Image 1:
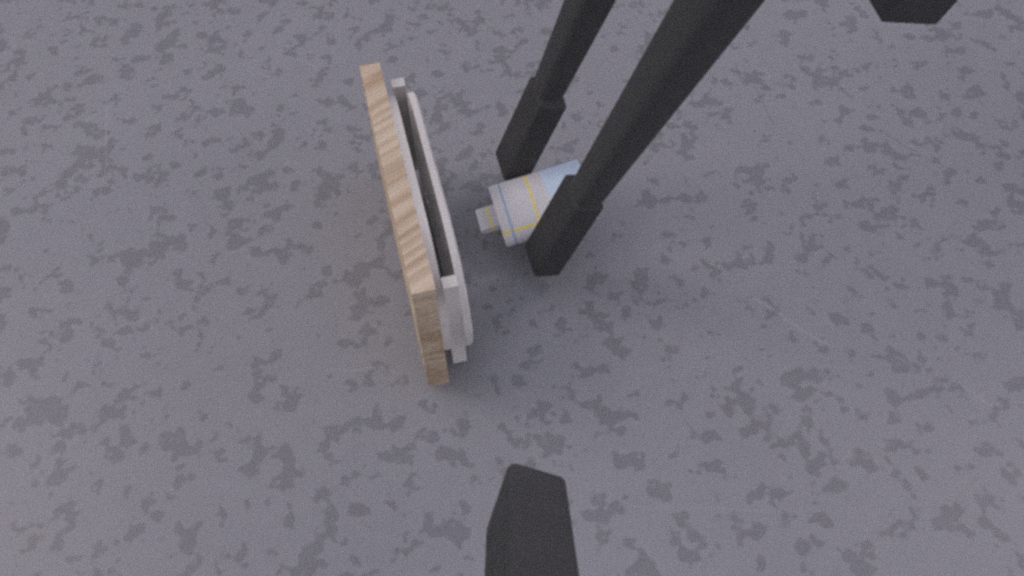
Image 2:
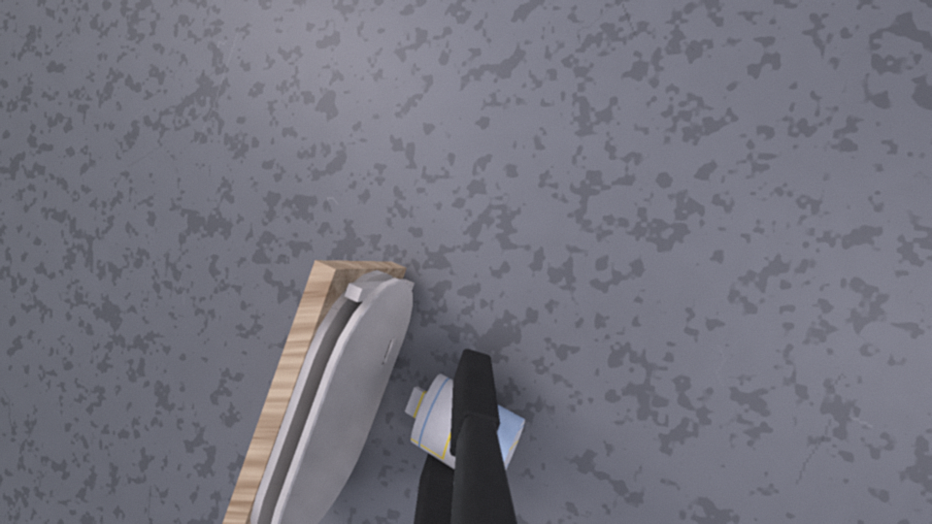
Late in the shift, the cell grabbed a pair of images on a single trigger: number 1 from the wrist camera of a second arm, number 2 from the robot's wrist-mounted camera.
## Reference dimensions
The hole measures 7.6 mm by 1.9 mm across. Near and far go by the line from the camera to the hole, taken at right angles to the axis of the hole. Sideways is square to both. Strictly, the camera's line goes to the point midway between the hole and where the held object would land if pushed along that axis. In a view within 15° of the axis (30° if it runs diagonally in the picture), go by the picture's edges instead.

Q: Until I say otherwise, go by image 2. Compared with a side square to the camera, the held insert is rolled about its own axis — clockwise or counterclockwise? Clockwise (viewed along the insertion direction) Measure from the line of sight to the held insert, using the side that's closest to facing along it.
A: Counterclockwise
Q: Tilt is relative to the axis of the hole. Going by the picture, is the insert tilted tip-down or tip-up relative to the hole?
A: tip-up
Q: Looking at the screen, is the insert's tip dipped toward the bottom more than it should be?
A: No
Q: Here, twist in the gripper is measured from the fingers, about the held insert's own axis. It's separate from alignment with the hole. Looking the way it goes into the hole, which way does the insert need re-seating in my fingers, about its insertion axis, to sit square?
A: Counterclockwise
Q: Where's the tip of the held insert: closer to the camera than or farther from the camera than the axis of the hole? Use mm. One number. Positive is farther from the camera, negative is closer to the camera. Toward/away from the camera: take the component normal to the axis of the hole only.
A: +5.8
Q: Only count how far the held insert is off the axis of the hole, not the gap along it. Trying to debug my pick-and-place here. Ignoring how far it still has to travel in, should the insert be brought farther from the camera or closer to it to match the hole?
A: Closer
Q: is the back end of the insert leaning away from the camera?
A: no
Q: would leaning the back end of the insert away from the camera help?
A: yes
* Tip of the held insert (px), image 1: (478, 222)
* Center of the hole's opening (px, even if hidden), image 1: (433, 196)
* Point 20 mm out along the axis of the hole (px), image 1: (506, 181)
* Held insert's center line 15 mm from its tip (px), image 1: (533, 205)
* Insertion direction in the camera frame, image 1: [-0.97, 0.21, -0.12]
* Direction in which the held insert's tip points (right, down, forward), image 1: [-0.96, 0.29, 0.01]
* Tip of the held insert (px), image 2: (410, 398)
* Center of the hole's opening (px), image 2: (387, 352)
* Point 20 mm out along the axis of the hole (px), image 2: (454, 384)
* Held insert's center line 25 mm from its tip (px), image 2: (491, 446)
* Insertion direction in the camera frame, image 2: [-0.90, -0.36, 0.22]
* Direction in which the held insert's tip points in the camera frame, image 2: [-0.85, -0.36, 0.37]
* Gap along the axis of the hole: 9.9 mm
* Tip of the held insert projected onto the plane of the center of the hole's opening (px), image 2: (379, 383)
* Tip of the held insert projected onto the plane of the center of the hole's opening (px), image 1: (441, 229)
